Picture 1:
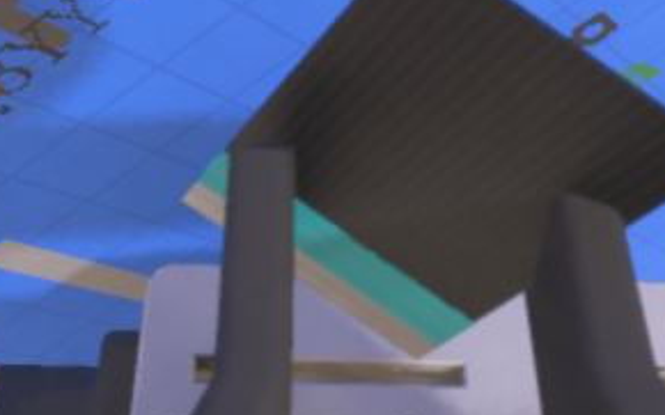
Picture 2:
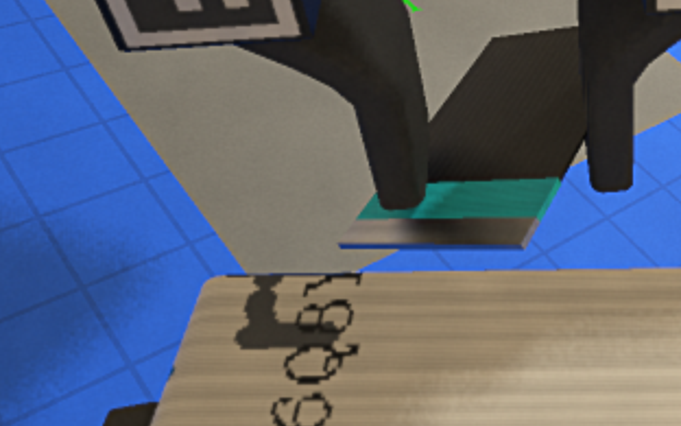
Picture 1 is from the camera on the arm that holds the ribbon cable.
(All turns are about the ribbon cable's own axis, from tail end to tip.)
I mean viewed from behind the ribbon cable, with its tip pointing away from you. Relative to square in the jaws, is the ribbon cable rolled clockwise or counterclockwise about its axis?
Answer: clockwise
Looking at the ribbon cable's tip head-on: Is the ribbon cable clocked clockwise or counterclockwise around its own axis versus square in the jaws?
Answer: counterclockwise
